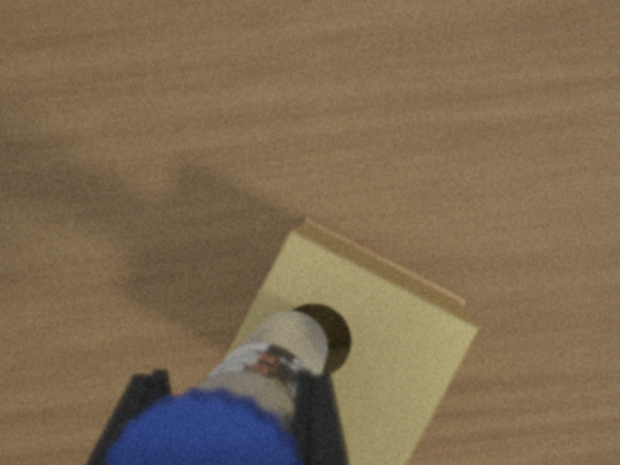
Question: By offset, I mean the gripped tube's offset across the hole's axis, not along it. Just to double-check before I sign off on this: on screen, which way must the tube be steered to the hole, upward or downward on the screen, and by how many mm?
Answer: Upward, 1.3 mm

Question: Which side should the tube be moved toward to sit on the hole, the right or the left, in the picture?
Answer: right

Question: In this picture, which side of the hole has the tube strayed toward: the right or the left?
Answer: It has strayed toward the left.

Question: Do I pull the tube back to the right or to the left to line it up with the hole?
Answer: right
